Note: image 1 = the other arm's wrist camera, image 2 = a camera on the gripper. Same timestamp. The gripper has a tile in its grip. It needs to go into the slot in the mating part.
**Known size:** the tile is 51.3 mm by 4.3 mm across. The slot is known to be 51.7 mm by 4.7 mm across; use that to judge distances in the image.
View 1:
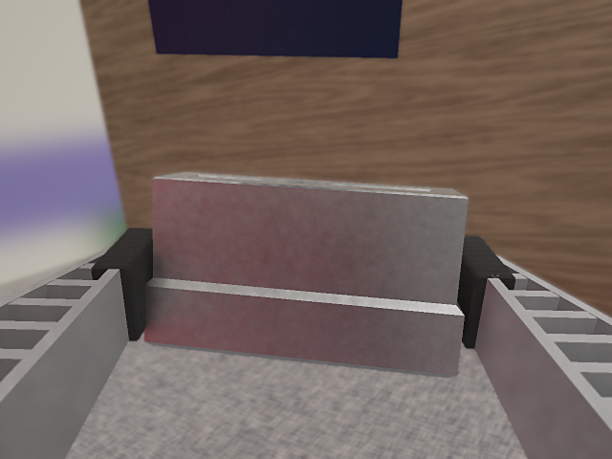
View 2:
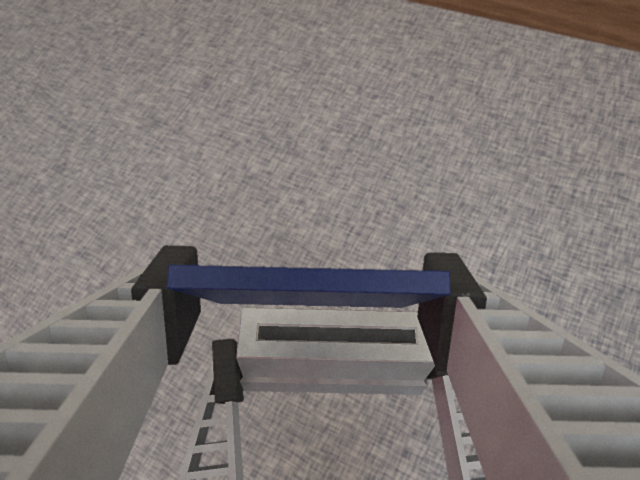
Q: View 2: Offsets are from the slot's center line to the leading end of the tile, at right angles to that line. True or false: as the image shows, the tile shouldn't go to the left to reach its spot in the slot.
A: True

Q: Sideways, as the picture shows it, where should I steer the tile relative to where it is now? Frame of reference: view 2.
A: Further right

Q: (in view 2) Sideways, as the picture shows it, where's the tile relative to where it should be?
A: Too far left

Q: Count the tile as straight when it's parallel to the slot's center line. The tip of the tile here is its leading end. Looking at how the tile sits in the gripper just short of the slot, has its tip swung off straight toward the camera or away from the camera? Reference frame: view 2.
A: Its tip has swung 20° away from the camera.

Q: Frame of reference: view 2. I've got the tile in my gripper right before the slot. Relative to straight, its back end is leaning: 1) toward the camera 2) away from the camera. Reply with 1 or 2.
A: 1

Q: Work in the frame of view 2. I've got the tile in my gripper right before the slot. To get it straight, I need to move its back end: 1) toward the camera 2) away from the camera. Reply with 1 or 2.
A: 2
